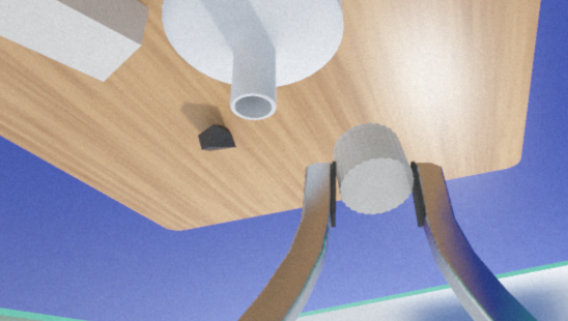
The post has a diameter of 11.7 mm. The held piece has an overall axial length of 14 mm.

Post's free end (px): (253, 107)
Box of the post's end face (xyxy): [230, 93, 276, 120]
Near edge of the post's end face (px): (250, 93)
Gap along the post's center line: 11.7 mm
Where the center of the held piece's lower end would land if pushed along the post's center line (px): (362, 114)
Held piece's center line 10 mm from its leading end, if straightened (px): (371, 186)
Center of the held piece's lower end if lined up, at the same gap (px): (252, 146)
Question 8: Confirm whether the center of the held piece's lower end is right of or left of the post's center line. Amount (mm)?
28.5 mm right
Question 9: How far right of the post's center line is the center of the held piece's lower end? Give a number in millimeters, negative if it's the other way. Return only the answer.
28.5
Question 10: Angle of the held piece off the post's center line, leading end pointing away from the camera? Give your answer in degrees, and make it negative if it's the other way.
21
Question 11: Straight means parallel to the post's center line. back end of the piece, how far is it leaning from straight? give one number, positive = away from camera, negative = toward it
-21°
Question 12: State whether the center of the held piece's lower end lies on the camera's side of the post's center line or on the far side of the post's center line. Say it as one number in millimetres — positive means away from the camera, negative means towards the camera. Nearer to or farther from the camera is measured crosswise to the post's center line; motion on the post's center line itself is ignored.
5.4
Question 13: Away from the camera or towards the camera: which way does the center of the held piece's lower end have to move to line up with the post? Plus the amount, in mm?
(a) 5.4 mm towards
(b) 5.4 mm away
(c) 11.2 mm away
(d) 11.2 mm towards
a
